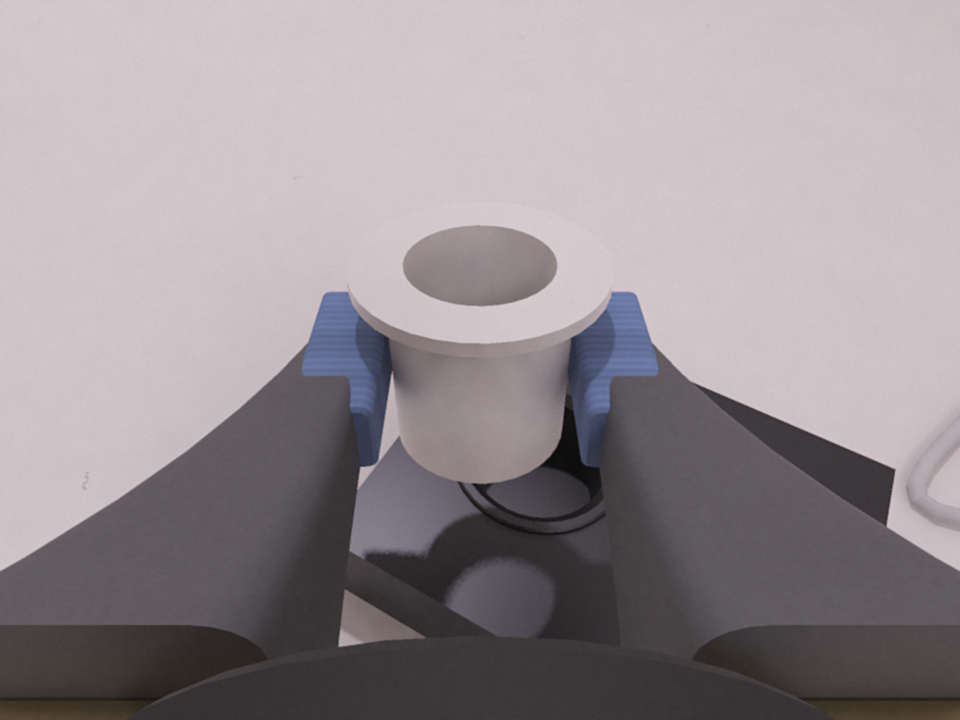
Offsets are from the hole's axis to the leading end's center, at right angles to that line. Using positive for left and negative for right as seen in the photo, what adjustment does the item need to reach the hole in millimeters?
-11 mm

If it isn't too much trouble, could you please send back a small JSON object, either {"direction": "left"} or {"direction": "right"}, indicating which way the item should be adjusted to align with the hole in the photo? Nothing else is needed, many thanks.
{"direction": "right"}

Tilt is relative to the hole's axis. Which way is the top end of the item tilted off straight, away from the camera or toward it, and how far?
Away from the camera, 10 degrees

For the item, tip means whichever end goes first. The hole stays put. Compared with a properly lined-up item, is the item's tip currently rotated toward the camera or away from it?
The tip is rotated 10° toward the camera.

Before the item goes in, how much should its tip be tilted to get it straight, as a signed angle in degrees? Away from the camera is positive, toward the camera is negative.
+10°

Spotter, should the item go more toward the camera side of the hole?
No

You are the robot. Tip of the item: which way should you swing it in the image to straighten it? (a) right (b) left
b

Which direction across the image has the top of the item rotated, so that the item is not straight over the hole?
Left

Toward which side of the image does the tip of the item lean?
Right
